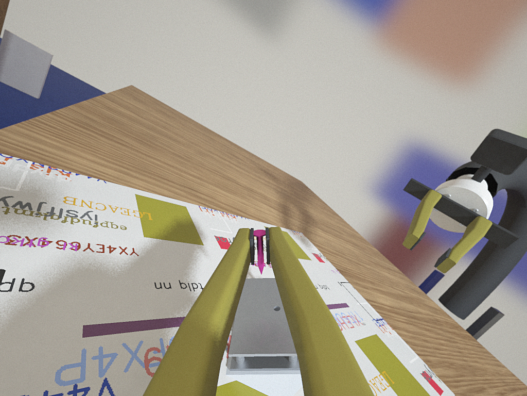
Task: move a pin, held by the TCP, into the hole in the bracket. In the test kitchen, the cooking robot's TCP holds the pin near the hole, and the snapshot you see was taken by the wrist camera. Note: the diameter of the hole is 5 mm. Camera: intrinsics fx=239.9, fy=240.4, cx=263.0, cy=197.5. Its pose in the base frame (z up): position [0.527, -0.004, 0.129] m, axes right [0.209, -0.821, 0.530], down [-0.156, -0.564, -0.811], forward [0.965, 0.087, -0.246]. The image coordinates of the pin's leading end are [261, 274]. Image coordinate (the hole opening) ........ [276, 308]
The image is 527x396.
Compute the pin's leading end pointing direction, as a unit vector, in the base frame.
[0.13, -0.55, -0.83]
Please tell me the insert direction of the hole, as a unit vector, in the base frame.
[0.13, -0.55, -0.83]
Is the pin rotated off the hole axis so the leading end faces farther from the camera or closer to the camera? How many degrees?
0°
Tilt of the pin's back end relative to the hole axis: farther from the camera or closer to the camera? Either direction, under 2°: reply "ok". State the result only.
ok
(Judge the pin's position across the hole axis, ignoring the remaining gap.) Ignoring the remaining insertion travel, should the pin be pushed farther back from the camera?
No.
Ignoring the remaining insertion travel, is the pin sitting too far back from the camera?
Yes.
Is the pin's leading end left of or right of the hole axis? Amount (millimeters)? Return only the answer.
left, 10.1 mm
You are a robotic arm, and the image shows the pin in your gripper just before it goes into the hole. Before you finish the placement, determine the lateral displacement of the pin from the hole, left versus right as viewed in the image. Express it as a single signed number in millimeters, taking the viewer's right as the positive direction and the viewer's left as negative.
-10.1 mm
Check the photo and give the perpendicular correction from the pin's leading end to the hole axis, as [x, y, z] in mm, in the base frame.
[-2.5, -9.3, 5.7]
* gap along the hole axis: 25.3 mm
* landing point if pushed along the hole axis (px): [262, 304]
